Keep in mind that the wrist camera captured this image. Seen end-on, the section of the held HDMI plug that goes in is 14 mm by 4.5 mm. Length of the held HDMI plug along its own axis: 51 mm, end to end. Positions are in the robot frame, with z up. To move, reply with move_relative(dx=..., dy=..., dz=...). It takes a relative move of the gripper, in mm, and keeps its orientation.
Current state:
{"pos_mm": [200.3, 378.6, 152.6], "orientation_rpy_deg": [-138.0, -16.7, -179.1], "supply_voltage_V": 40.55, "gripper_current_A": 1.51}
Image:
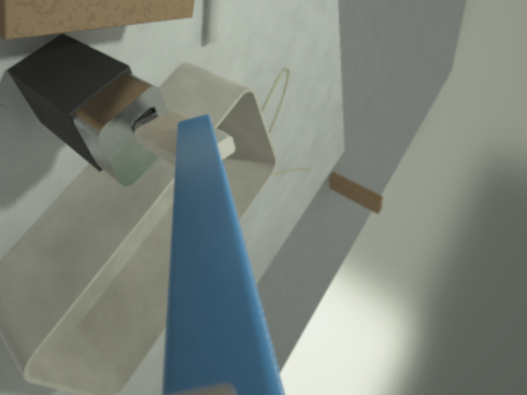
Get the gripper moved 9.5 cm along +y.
move_relative(dx=0.0, dy=95.0, dz=0.0)
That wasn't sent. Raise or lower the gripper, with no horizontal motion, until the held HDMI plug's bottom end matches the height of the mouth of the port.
move_relative(dx=0.0, dy=0.0, dz=-1.5)
